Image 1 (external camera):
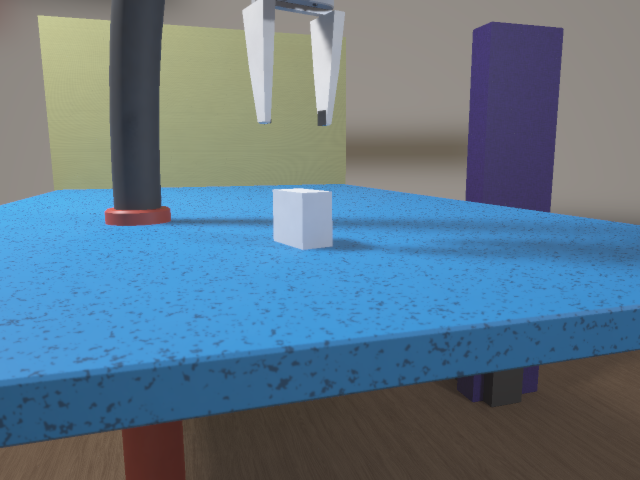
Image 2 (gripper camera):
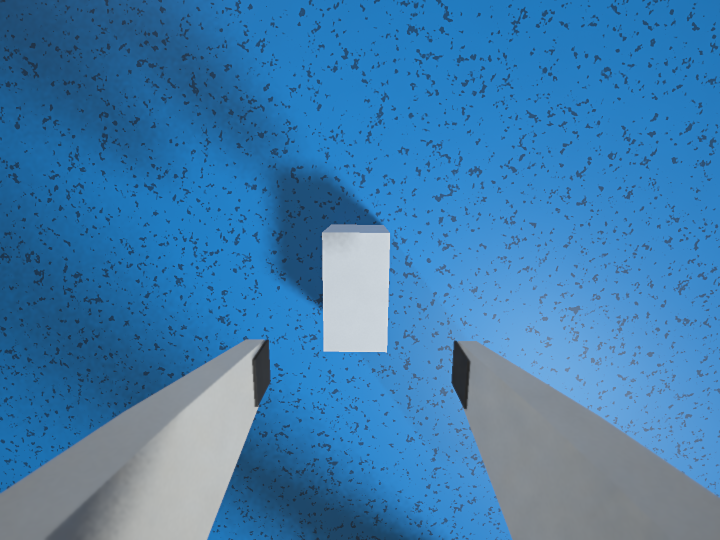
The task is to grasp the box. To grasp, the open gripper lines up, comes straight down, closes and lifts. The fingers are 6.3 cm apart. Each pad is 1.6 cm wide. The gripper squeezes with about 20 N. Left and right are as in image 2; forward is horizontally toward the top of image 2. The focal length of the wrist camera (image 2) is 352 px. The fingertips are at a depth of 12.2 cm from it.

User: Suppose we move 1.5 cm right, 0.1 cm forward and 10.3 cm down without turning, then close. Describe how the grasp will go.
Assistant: A finger hits the box on the way in.

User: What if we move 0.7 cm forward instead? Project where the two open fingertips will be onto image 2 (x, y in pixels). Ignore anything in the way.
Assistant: (268, 340) and (453, 341)

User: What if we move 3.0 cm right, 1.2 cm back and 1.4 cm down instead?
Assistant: (358, 374) and (520, 375)

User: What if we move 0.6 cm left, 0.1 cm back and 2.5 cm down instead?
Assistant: (270, 335) and (422, 336)
